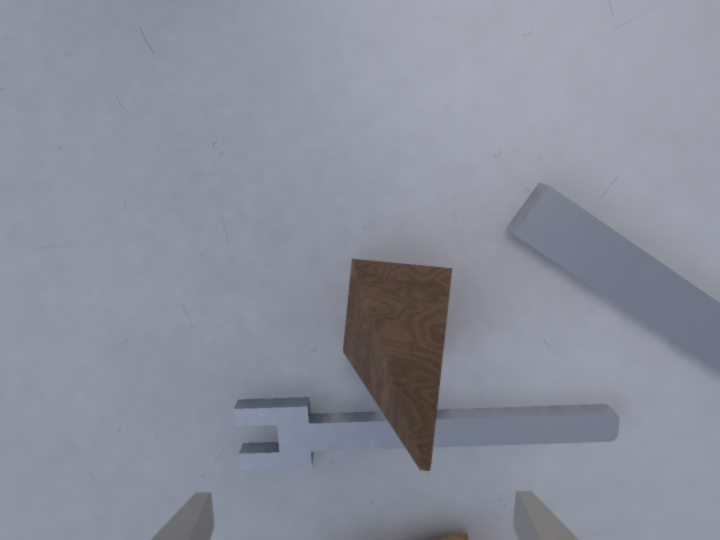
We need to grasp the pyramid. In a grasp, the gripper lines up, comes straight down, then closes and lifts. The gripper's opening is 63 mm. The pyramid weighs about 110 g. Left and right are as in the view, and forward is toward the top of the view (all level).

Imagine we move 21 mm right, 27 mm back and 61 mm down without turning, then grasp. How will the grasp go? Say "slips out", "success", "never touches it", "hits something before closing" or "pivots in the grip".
success

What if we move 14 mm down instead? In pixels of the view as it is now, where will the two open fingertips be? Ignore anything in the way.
(229, 465) and (497, 464)

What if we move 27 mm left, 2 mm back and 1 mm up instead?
(80, 519) and (383, 518)
